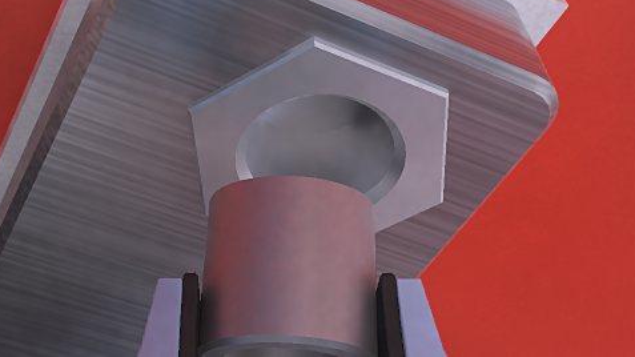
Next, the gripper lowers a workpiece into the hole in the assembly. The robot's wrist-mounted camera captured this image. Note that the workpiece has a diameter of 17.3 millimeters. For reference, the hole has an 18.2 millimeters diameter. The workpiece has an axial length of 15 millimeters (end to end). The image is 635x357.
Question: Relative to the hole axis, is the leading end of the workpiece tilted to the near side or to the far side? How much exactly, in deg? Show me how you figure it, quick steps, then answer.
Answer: If it were straight, the workpiece would be seen about 47° from end-on
It's seen about 69° from end-on
Its rear end leans 69 - 47 = 22° to the far side, so its leading end points to the near side
Answer: 22° to the near side
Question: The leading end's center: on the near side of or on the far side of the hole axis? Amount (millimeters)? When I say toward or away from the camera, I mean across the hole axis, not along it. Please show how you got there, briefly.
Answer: Leading end at [291, 208], hole at [320, 160]
Gap along the axis ≈ 12.5 mm
Pushed straight in, it lands at [287, 129]
Its miss has a component of 33.1 px to the near side
Scale that way ≈ 6.29 px/mm
Offset = 33.1 / 6.29 = 5.3 mm
Answer: 5.3 mm to the near side
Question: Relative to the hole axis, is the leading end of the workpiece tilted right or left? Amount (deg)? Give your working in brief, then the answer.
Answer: Leading end at [291, 208]
10 mm back along its center line: [288, 306]
If it were straight, that would be at [295, 287]
The difference has a component of 9.0 px left
At about 10.31 px/mm, that's 9.0 / 10.31 = 0.9 mm
Its rear end leans asin(0.9 / 10) = 5° that way, so its leading end points right
Answer: 5° right
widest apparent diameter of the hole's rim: 150 px
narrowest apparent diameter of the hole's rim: 110 px
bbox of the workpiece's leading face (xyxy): [209, 175, 373, 237]
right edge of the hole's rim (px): [395, 155]
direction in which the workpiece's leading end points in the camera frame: [0.06, -0.82, 0.57]
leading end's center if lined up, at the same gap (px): [328, 241]
